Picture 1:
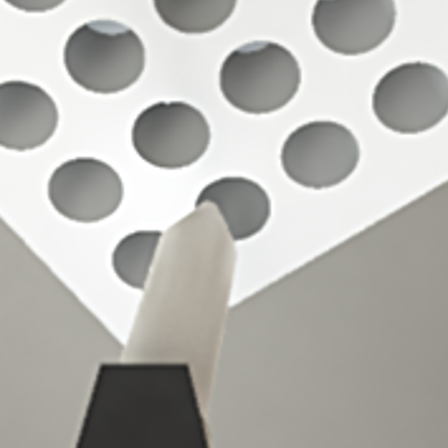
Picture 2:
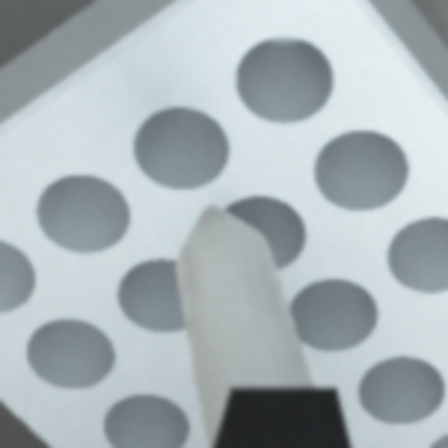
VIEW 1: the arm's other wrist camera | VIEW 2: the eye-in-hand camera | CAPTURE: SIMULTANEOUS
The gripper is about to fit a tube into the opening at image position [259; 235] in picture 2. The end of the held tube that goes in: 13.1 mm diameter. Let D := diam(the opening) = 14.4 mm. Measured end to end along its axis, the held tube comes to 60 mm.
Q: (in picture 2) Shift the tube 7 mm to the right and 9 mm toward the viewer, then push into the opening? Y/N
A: No. That move goes the wrong way. Swing the tube's rear end 12° to the left and 2° away from the viewer, pivoting on its tip. Move the tube 7 mm to the right and 9 mm away from the viewer. Then guide it straight in.
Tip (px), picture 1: (208, 209)
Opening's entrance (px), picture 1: (170, 135)
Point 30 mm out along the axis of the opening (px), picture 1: (173, 237)
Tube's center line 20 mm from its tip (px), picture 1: (189, 285)
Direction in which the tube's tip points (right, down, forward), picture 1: [0.21, -0.38, 0.90]
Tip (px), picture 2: (211, 214)
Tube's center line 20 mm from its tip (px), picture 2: (233, 302)
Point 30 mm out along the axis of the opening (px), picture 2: (254, 375)
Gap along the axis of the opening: 8 mm
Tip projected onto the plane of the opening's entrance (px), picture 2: (215, 181)
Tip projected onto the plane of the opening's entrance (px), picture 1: (206, 182)
